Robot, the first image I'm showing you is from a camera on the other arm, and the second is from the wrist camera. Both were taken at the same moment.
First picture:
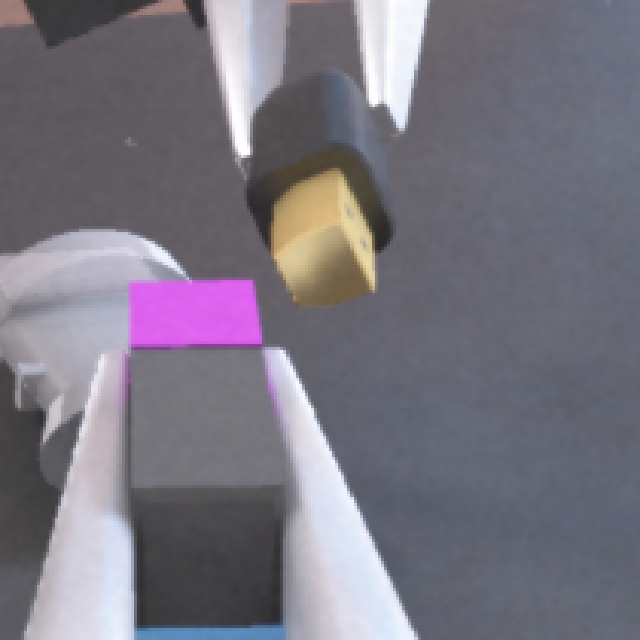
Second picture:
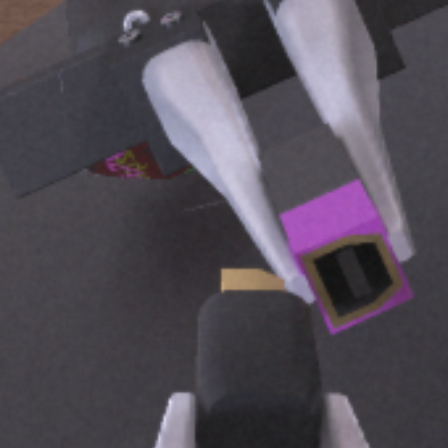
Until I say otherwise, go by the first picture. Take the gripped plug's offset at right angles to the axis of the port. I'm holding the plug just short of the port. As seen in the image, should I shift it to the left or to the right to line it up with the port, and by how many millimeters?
To the left, 12.7 mm
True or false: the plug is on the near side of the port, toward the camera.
True
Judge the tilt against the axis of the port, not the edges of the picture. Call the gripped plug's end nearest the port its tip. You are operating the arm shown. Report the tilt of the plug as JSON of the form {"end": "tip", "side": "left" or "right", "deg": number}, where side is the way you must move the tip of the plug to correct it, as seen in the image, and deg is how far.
{"end": "tip", "side": "right", "deg": 5}
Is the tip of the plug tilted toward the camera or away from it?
away
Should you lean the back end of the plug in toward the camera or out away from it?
away
